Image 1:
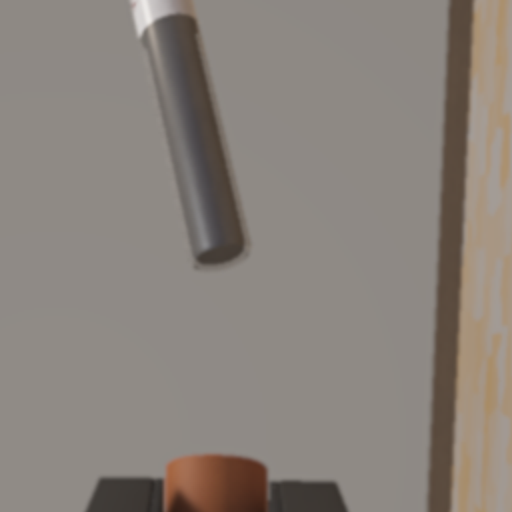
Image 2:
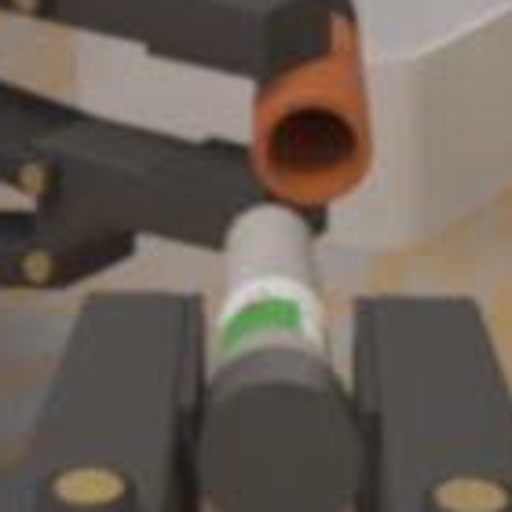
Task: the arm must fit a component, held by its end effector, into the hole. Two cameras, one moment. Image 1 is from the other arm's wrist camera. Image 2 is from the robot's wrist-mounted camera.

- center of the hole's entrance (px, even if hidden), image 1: (216, 466)
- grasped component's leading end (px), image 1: (220, 258)
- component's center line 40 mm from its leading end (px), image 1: (175, 59)
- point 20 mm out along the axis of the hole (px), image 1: (218, 352)
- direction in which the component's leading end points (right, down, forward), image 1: [0.16, 0.94, -0.29]
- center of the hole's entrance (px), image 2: (312, 149)
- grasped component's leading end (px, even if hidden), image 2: (269, 248)
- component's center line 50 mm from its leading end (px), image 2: (273, 340)
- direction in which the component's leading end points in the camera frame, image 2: [0.12, -0.13, 0.98]
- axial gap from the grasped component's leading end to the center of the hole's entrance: 3.5 cm
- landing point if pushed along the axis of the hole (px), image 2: (271, 150)
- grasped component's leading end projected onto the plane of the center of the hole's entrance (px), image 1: (217, 458)
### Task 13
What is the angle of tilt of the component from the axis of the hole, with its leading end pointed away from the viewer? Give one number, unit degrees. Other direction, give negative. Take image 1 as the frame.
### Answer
-1
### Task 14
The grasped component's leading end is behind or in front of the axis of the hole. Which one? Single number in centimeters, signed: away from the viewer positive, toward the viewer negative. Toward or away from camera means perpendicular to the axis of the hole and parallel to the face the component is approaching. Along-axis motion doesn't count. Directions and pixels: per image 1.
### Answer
-0.6
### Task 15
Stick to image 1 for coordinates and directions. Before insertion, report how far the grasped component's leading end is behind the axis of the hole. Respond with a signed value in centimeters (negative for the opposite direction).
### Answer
-0.6
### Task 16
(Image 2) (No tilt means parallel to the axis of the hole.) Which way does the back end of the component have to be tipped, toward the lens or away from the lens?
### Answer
Away from the lens
